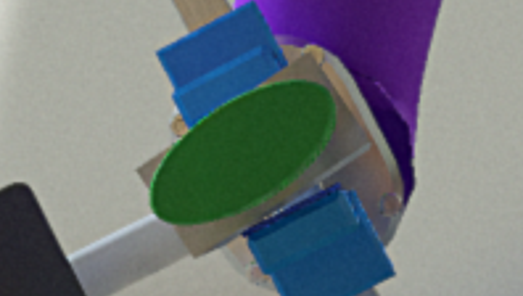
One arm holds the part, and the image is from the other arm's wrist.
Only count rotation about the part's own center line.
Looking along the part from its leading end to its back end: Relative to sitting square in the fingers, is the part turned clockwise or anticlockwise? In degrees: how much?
Anticlockwise, 7°
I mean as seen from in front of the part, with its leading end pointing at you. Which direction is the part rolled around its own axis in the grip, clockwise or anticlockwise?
Anticlockwise
